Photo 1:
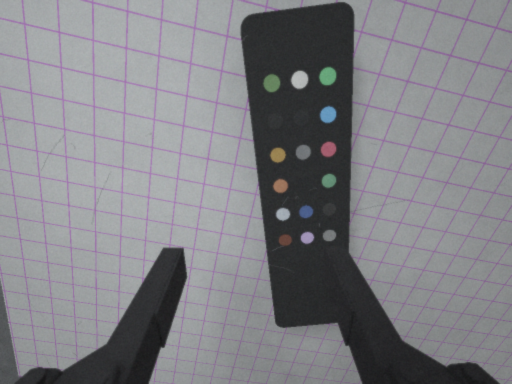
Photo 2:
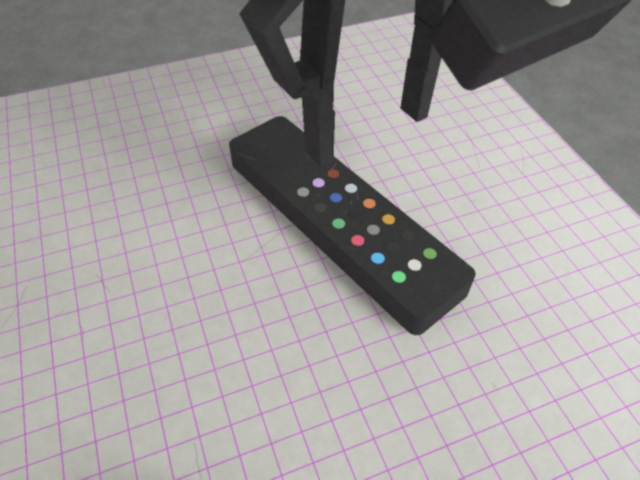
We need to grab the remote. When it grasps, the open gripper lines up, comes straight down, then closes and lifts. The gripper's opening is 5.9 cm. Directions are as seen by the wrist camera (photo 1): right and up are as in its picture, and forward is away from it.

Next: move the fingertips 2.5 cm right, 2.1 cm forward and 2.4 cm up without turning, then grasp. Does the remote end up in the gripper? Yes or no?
No

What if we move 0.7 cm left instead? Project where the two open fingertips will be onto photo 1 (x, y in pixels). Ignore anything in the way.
[169, 262] and [307, 261]

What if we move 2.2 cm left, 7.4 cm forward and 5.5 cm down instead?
[181, 313] and [266, 312]

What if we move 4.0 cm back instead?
[148, 299] and [357, 297]

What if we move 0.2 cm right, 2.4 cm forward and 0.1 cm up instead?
[202, 248] and [316, 247]
